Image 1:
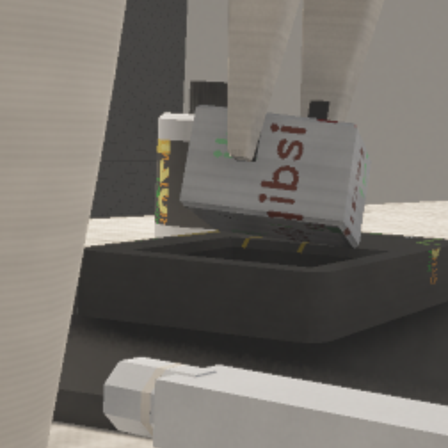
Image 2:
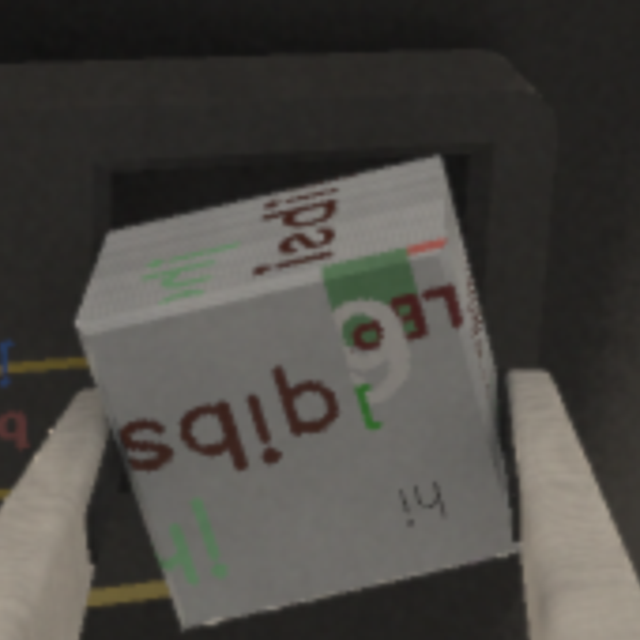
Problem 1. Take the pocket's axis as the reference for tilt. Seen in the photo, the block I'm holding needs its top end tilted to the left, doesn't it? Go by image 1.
Yes
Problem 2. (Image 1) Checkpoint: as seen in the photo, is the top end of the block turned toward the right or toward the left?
right
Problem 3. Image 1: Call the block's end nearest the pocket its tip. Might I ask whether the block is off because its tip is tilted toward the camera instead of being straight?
Yes
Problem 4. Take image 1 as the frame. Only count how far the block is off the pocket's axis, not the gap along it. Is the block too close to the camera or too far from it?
Too close
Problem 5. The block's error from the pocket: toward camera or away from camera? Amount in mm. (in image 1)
Toward camera, 2.1 mm.
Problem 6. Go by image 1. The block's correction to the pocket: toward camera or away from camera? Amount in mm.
Away from camera, 2.1 mm.
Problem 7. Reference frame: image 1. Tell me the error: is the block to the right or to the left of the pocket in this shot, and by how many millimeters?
To the right, 1.3 millimeters
